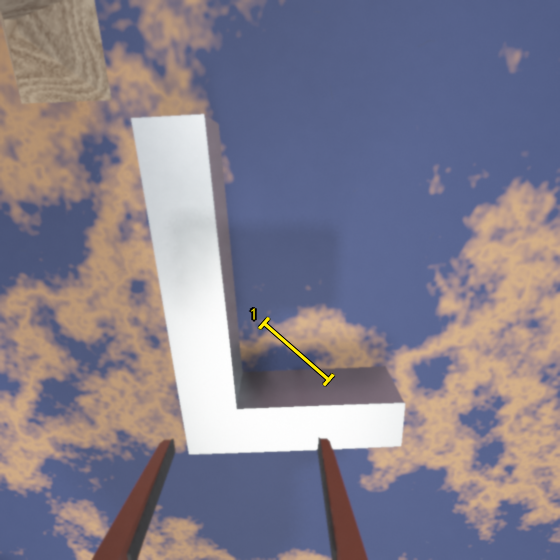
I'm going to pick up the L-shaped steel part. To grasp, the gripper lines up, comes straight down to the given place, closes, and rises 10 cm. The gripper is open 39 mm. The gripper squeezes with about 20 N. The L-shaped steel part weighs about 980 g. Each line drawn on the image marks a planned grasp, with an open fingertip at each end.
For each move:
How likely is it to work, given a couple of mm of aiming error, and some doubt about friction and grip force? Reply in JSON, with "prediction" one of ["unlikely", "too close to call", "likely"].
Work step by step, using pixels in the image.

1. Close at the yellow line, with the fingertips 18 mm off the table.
Open fingertips: [264, 323] and [328, 379]
Way in: clear.
Between the pads: nothing. They close 7 mm to the side of it.
Answer: {"prediction": "unlikely"}
